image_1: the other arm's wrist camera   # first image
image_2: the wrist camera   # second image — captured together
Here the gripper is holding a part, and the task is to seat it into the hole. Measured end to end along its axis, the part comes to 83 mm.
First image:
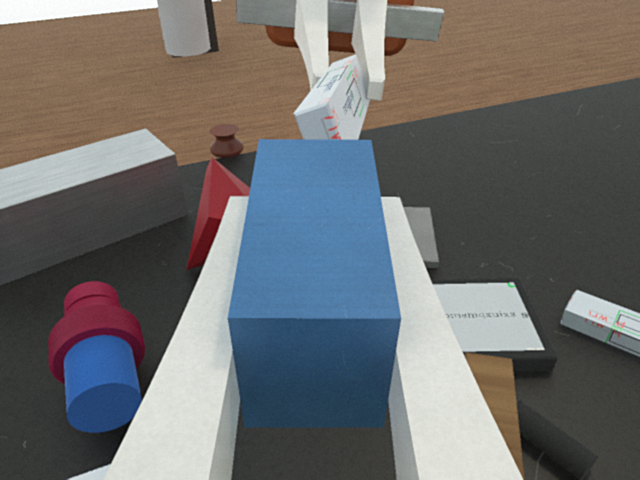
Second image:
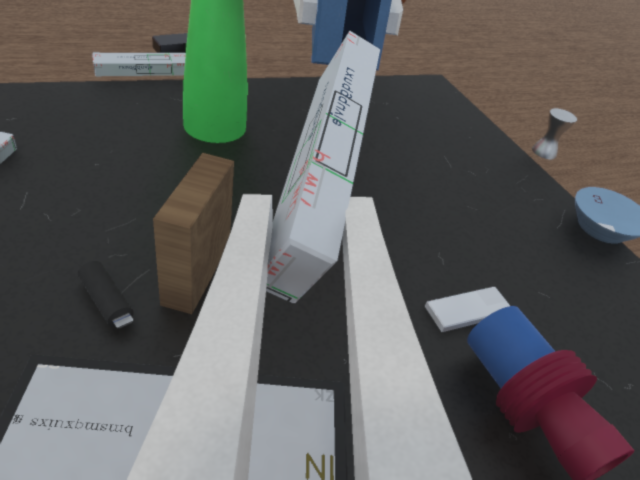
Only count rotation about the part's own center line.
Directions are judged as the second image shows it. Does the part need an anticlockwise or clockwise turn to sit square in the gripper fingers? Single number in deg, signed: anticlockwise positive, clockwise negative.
+26
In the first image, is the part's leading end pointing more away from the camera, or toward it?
Toward
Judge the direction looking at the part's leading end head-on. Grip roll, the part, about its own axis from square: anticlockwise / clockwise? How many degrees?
26 degrees anticlockwise
